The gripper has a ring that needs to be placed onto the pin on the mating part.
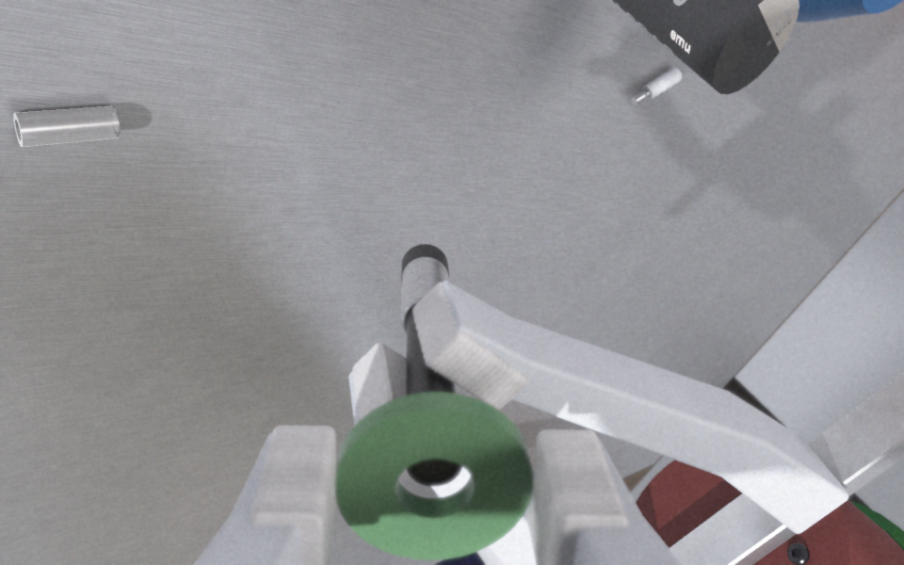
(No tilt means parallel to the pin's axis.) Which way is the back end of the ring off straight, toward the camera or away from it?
Away from the camera, by 2°.
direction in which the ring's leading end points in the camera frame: [-0.05, -0.46, 0.89]
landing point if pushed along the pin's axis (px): (433, 466)
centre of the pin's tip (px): (434, 464)
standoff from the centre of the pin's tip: 1 mm
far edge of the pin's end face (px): (435, 486)
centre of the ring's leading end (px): (434, 469)
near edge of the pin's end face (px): (433, 440)
